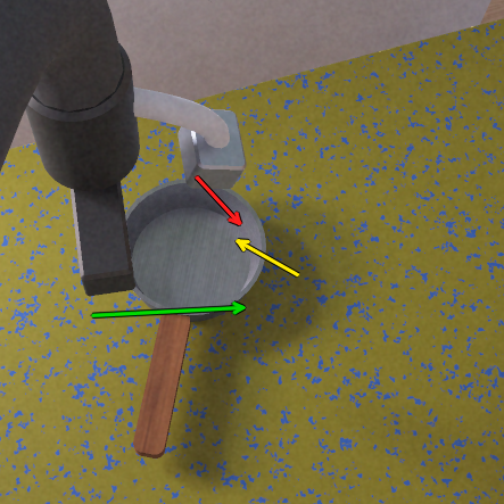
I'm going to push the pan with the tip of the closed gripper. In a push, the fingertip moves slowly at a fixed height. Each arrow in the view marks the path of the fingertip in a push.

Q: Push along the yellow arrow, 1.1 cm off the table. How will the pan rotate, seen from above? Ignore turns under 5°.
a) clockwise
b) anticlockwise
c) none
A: b
